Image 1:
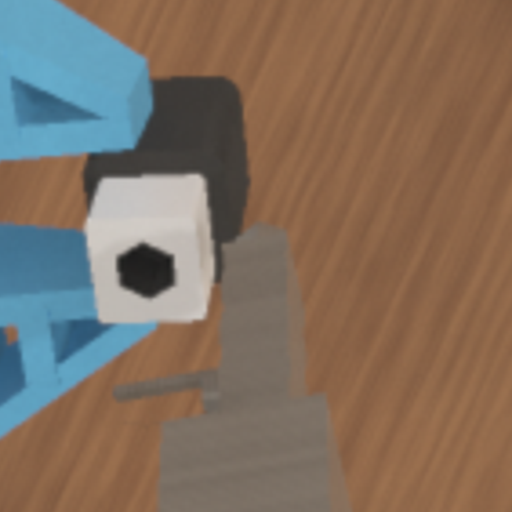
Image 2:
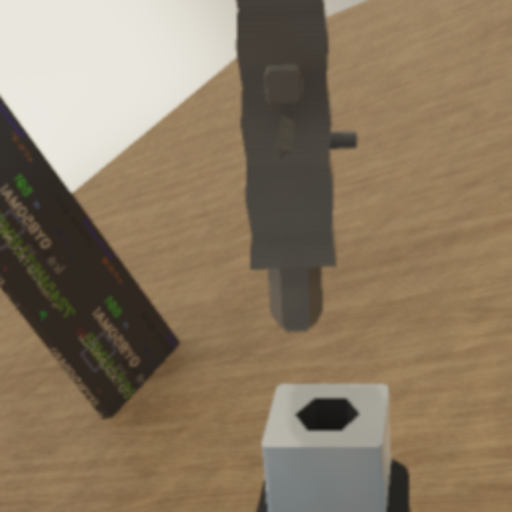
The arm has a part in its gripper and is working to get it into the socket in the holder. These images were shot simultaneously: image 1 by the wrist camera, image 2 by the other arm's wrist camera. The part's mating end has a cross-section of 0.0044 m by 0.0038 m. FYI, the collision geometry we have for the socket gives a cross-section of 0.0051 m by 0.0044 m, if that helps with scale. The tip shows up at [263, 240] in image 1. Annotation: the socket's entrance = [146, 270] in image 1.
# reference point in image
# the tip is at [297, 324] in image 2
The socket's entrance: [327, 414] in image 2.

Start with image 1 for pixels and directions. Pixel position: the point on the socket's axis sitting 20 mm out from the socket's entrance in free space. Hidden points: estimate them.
[108, 412]
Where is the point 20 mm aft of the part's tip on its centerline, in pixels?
[264, 382]
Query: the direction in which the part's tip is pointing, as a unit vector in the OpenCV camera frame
[-0.09, -0.49, 0.87]
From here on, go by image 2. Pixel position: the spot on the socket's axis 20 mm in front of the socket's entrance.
[313, 174]
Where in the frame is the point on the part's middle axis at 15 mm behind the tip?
[288, 152]
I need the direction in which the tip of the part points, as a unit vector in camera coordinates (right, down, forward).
[0.00, 0.94, 0.33]
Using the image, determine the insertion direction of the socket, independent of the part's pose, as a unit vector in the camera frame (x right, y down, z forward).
[0.00, 0.91, 0.40]
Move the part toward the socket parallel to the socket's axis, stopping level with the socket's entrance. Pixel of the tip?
[299, 348]
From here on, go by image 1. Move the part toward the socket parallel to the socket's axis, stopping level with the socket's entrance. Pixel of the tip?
[266, 225]
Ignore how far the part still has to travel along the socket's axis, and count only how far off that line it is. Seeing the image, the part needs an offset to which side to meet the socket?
The left
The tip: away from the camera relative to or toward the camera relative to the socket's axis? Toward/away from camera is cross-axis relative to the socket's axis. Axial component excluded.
Toward
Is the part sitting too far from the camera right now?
No
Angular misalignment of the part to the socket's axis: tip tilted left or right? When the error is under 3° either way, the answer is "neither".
Left
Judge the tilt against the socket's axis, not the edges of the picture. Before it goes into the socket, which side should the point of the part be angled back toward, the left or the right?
It should be angled back toward the right.
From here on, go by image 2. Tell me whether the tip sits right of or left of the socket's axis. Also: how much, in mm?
1.9 mm left
